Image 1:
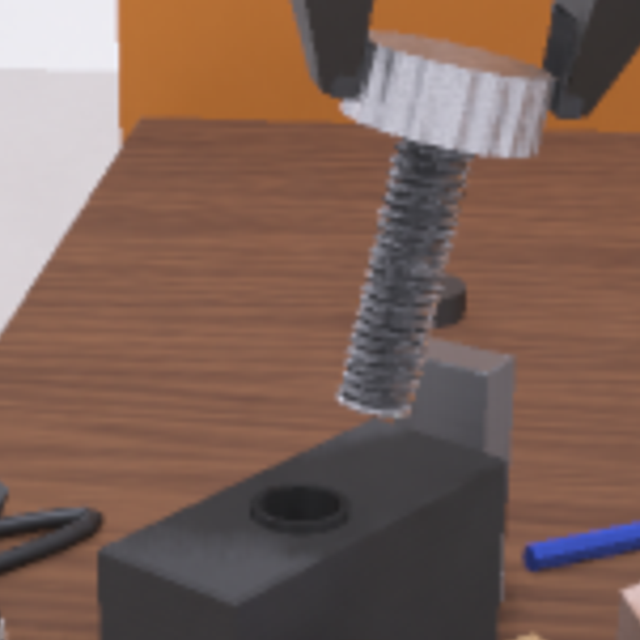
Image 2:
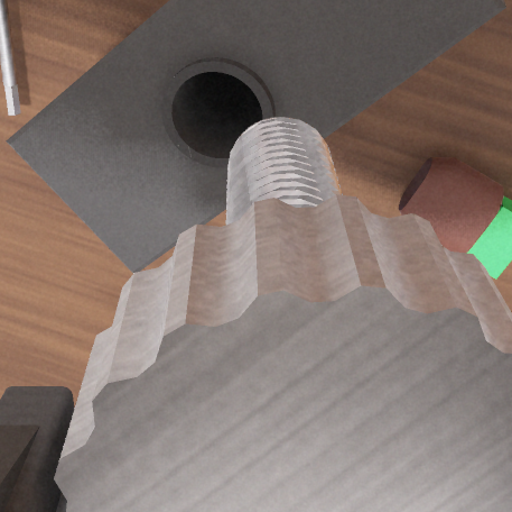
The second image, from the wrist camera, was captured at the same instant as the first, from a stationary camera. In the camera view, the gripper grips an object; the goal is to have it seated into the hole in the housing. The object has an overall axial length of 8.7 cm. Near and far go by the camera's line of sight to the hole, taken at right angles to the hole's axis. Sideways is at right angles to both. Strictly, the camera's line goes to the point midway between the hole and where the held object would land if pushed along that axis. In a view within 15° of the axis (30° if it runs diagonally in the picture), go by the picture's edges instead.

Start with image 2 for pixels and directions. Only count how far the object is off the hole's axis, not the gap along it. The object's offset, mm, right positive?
16.0 mm

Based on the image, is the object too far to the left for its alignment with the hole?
No

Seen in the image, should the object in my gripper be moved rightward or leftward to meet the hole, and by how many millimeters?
Leftward, 16.0 mm

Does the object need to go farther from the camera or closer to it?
Farther from the camera, by 9.6 mm.

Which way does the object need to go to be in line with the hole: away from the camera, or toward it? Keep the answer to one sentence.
It needs to go away from the camera.

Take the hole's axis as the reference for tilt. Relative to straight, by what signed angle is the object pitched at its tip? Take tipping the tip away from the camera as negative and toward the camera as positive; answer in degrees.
-9°

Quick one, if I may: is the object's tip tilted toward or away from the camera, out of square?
Away

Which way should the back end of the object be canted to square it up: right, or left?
It should be canted left.
